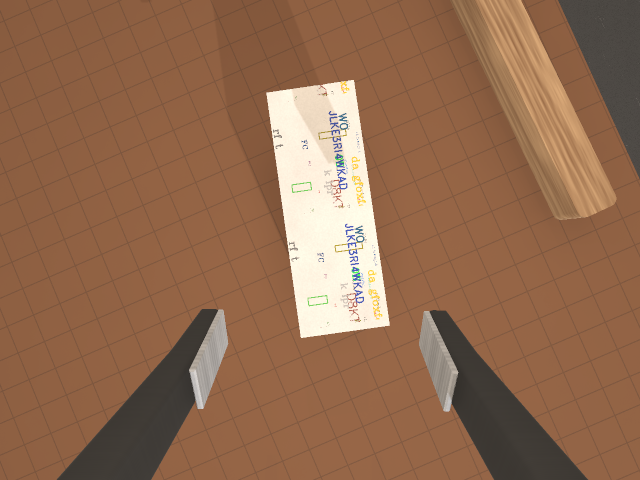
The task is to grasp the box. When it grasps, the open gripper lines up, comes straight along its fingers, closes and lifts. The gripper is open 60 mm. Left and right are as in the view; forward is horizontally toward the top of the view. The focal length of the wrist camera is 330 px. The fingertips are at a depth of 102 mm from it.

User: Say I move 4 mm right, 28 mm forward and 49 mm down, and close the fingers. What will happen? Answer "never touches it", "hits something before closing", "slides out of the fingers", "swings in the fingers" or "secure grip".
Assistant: secure grip

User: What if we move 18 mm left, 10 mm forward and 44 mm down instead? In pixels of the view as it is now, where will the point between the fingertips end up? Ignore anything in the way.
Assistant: [281, 279]

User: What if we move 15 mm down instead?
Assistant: [323, 316]

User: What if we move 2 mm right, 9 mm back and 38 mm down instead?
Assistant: [327, 326]

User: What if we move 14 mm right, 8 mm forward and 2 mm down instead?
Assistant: [367, 301]

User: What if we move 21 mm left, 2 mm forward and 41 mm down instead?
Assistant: [275, 299]

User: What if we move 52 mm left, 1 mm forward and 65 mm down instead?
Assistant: [220, 294]

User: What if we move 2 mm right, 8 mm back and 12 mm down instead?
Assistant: [330, 341]

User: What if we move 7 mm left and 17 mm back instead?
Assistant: [300, 382]
